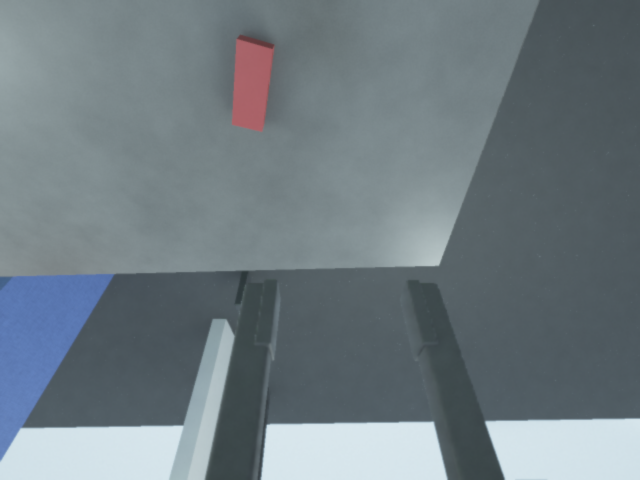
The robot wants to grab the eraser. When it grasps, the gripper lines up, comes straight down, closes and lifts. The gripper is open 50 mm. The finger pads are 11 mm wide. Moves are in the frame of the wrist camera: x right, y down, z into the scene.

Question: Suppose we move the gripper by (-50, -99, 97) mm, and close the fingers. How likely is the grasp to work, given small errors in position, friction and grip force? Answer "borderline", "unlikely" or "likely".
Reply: borderline
